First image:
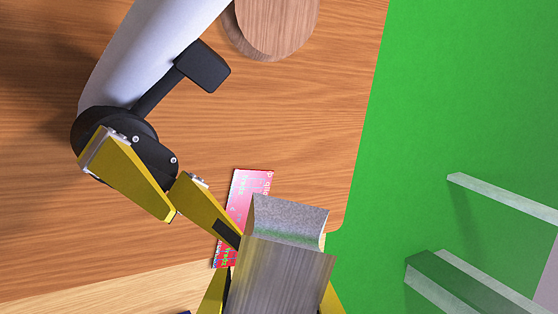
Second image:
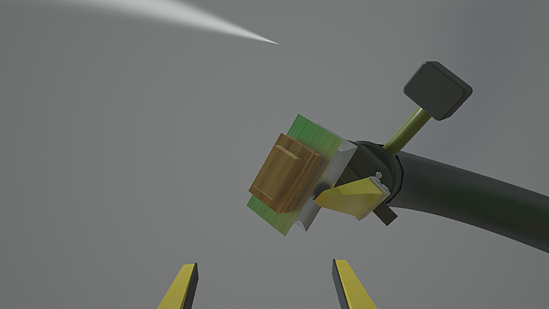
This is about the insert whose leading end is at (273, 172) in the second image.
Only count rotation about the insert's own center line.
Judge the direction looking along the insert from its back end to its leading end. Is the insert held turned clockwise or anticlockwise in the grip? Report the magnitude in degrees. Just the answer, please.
Clockwise, 14 degrees
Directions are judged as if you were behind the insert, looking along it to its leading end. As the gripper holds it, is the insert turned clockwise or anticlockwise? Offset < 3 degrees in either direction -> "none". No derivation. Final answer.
Clockwise
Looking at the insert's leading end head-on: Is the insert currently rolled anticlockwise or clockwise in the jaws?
Anticlockwise
